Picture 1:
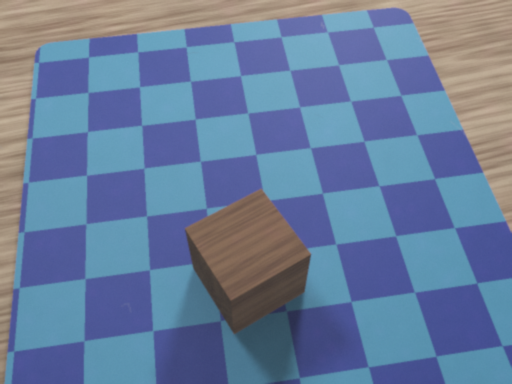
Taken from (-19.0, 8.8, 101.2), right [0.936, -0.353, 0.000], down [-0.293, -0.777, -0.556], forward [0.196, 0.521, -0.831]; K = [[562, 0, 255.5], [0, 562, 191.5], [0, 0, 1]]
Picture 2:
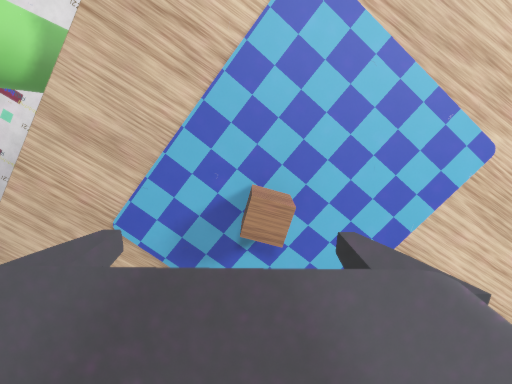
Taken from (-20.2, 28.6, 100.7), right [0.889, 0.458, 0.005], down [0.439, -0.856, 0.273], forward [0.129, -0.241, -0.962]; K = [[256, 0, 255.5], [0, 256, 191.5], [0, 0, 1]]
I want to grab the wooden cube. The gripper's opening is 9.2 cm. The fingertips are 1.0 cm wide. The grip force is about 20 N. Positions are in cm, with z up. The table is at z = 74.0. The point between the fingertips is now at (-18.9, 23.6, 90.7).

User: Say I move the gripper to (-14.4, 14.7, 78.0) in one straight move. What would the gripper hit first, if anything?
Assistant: Nothing

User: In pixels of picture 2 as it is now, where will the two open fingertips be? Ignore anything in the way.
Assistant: (198, 272) and (289, 273)
